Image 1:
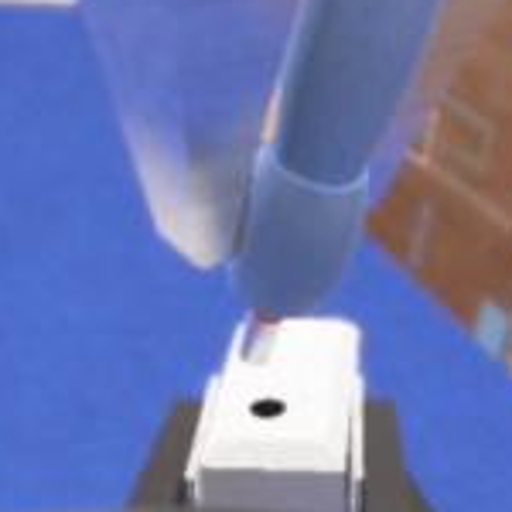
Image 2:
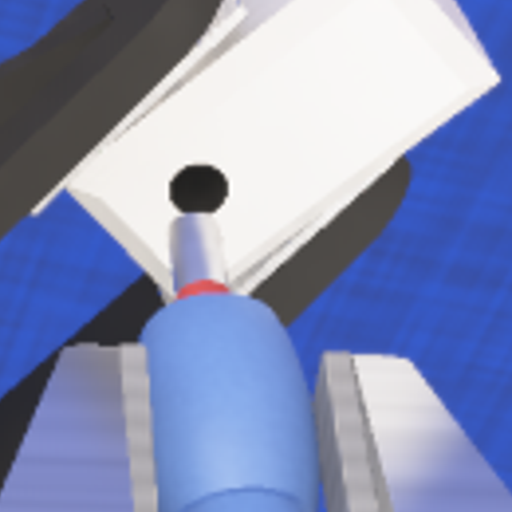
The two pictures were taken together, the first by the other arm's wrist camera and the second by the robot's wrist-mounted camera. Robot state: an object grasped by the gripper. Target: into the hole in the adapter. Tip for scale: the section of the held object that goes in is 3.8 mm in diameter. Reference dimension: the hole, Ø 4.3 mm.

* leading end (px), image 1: (254, 355)
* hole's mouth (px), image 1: (267, 408)
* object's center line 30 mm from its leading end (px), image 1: (335, 106)
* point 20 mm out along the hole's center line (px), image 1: (259, 236)
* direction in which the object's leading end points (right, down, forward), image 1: [-0.28, 0.72, 0.63]
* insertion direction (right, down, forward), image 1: [0.01, 0.88, 0.47]
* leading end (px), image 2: (192, 228)
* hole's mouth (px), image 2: (198, 190)
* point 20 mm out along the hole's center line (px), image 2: (228, 329)
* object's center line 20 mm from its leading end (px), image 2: (230, 466)
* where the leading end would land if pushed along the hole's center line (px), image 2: (183, 184)
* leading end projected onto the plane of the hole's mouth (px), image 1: (257, 410)
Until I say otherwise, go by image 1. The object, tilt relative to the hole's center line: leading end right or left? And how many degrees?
left, 15°
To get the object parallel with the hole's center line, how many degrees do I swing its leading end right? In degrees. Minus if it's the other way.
15
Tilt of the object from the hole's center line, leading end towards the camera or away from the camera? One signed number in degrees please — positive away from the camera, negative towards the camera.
15
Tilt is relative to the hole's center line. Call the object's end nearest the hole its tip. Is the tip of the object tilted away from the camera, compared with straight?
Yes
